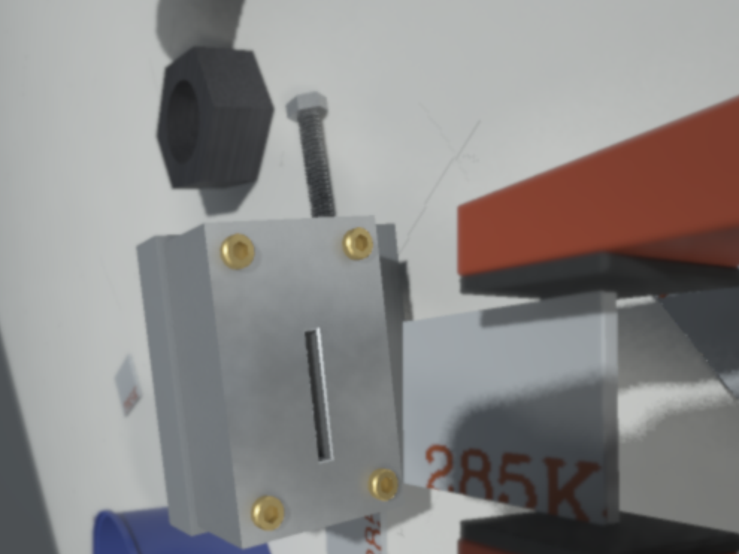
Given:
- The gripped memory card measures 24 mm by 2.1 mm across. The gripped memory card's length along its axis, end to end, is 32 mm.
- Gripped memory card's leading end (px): [408, 402]
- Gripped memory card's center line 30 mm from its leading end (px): [594, 406]

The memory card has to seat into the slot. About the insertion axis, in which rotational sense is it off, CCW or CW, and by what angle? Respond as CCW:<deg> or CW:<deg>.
CW:8

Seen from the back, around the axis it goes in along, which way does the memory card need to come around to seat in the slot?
Counterclockwise
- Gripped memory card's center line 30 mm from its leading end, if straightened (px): [611, 412]

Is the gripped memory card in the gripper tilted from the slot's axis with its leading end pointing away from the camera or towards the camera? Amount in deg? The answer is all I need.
Away, 5 deg

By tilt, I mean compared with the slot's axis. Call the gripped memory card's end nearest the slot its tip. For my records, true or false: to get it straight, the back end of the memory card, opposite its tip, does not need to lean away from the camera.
False
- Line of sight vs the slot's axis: 36 deg
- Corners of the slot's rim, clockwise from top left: [305, 331], [317, 329], [332, 459], [319, 462]

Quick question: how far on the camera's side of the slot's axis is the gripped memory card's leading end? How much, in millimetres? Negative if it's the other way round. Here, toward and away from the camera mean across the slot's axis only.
2.2

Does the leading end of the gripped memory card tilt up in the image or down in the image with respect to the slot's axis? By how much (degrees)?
Down, 1 deg
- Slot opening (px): [318, 395]
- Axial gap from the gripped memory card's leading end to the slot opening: 25.5 mm
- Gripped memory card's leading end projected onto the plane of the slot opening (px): [309, 397]
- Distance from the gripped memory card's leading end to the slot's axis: 2.2 mm
